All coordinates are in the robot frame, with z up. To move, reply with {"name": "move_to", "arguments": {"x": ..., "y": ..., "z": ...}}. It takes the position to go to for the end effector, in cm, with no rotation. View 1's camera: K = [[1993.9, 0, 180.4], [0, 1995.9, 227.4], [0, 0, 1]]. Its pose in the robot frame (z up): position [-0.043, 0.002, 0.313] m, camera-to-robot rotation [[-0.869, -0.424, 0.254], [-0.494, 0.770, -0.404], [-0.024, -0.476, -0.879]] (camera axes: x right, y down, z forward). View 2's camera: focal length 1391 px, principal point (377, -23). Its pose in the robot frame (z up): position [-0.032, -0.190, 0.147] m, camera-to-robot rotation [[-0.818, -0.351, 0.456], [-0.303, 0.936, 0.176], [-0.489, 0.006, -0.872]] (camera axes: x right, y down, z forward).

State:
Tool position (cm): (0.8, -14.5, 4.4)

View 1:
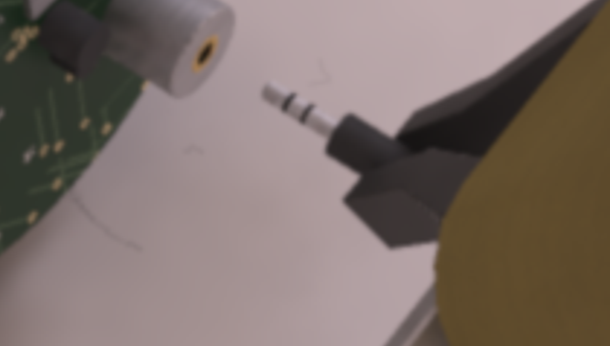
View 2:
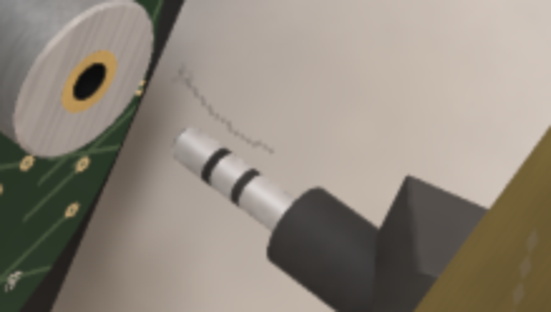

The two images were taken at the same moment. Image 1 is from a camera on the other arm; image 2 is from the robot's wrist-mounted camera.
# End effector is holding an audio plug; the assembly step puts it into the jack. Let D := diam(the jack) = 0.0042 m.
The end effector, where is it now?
(0.8, -14.5, 4.4)
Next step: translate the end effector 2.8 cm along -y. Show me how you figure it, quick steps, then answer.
Now at (0.8, -14.5, 4.4)
Move by (0.0, -2.8, 0.0)
x: 0.8 + 0.0 = 0.8
y: -14.5 - 2.8 = -17.3
z: 4.4 + 0.0 = 4.4
Answer: {"name": "move_to", "arguments": {"x": 0.8, "y": -17.3, "z": 4.4}}
